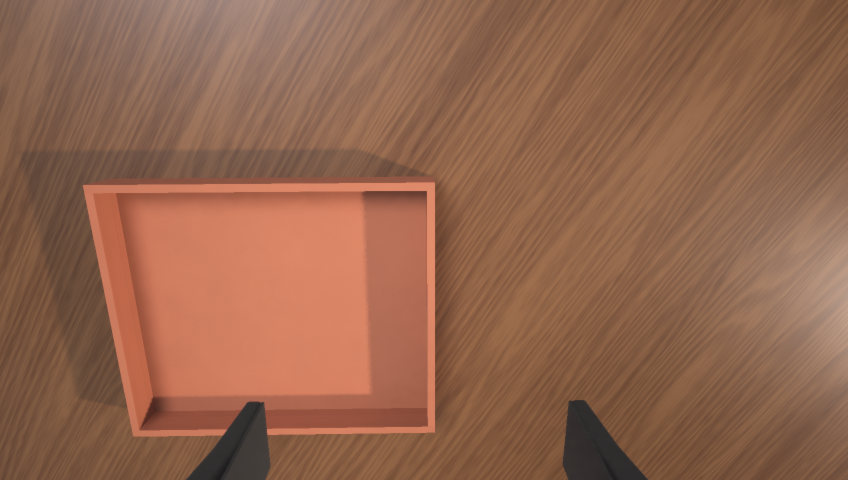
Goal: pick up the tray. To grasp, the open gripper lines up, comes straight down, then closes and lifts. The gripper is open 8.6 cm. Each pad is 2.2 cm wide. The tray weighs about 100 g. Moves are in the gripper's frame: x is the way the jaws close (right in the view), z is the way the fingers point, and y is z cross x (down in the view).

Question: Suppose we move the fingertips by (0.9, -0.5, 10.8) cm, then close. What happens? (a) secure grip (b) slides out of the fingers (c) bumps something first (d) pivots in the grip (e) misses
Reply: e

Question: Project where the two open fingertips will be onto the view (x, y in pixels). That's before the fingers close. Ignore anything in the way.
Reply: (350, 284) and (520, 284)

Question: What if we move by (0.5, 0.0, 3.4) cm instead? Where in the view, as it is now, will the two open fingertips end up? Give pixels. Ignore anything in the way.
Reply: (311, 370) and (551, 369)

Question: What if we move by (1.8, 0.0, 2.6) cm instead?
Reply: (344, 383) and (595, 382)

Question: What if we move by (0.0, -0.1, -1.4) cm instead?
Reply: (251, 466) and (581, 464)
